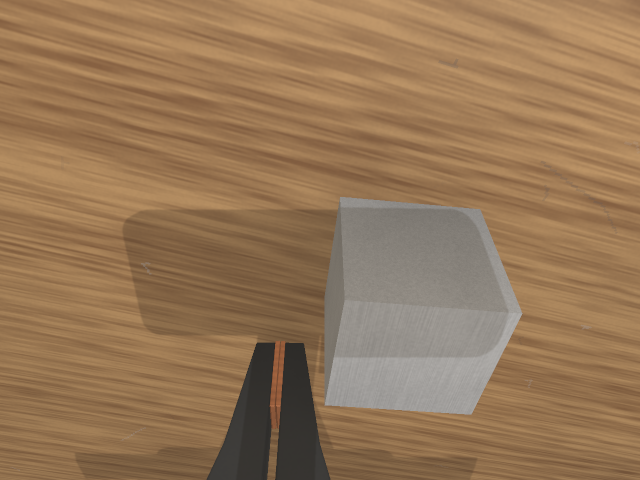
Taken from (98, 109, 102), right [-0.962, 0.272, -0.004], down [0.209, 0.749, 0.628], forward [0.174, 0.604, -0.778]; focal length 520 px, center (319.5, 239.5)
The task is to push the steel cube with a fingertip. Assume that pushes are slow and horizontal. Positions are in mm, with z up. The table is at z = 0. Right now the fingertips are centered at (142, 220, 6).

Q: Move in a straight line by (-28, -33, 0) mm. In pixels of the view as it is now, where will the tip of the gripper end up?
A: (347, 246)

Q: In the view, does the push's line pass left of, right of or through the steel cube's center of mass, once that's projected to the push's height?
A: Left of it

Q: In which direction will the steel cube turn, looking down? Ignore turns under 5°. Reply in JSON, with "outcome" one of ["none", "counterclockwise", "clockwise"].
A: {"outcome": "clockwise"}
